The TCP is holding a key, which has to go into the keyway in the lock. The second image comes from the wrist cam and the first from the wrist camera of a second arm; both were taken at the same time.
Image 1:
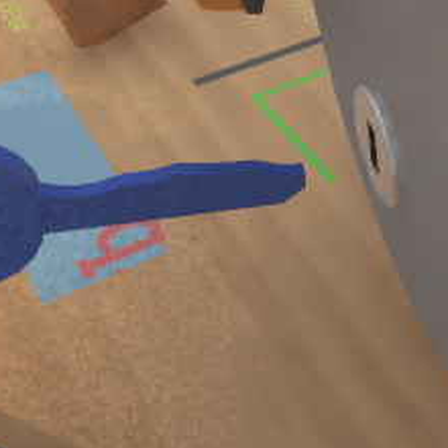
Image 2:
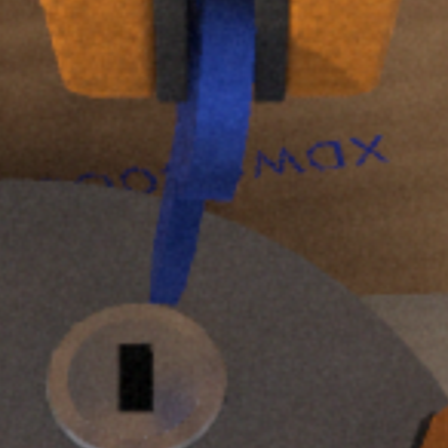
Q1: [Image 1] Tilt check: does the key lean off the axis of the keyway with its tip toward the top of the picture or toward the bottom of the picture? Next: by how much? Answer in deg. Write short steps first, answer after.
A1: Tip at (304, 174)
30 mm back along its center line: (62, 203)
If it were straight, that would be at (68, 241)
The difference has a component of 37.7 px toward the top of the picture
At about 8.01 px/mm, that's 37.7 / 8.01 = 4.7 mm
Its tail end leans asin(4.7 / 30) = 9° that way, so its tip points toward the bottom of the picture
Answer: Down, 9°
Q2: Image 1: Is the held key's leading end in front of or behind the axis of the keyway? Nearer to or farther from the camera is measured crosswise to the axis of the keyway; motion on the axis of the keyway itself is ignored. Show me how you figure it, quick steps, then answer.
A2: Image 1: tip at (304, 174), keyway at (373, 147)
Image 2: tip at (164, 294), keyway at (135, 377)
Let g be the gap along the axis, d the offset away from image 1's camera, and s the offset downward in image 1
s ≈ 1.1 mm
In image 1 it looks 9.8 mm out along the axis: 0.98 g + 0.21 d = 9.8
In image 2 it looks 3.1 mm across the axis (right is positive): 0.82 d - 0.57 s = 3.1
Solving: g = 9.0 mm, d = 4.5 mm
Answer: Behind
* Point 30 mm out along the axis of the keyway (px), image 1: (141, 211)
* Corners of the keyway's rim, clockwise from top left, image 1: (367, 118), (374, 131), (379, 175), (371, 162)
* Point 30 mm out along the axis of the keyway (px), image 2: (123, 200)
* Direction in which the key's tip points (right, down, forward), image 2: [-0.11, 0.45, 0.88]
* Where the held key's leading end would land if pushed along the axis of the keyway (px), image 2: (166, 343)
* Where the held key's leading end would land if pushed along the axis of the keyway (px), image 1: (368, 156)
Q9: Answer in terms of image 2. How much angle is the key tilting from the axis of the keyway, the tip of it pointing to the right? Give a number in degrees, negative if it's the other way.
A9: -6
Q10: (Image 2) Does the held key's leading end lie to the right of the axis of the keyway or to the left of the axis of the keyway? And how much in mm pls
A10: Right, 3.0 mm
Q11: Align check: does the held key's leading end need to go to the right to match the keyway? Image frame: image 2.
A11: No
